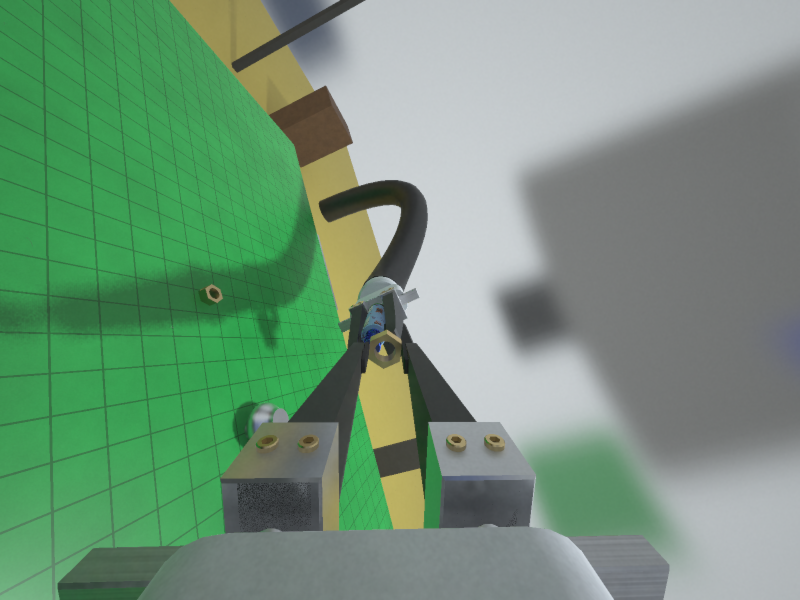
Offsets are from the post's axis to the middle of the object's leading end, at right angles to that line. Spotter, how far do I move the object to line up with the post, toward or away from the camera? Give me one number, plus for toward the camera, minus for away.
-2.0 mm

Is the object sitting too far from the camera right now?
No

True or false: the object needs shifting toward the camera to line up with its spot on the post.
False

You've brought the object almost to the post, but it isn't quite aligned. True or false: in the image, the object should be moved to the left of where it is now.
True

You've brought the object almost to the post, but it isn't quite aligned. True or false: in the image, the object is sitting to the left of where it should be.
False

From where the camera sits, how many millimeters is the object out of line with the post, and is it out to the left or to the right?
8.6 mm, to the right
